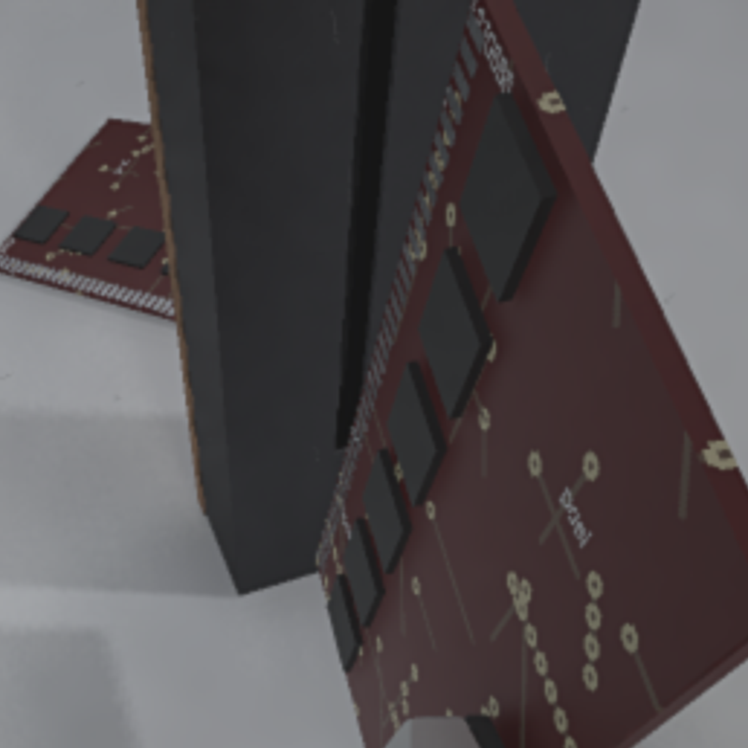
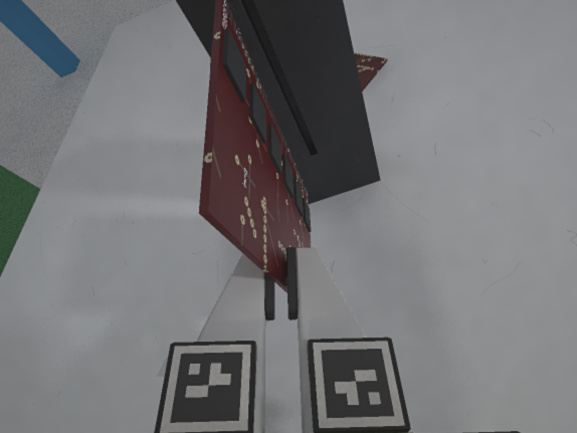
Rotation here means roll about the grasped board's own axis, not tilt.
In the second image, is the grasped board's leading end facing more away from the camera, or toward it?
away

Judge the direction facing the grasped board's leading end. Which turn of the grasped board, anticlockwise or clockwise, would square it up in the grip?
anticlockwise

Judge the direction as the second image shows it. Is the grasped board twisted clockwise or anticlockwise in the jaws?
anticlockwise
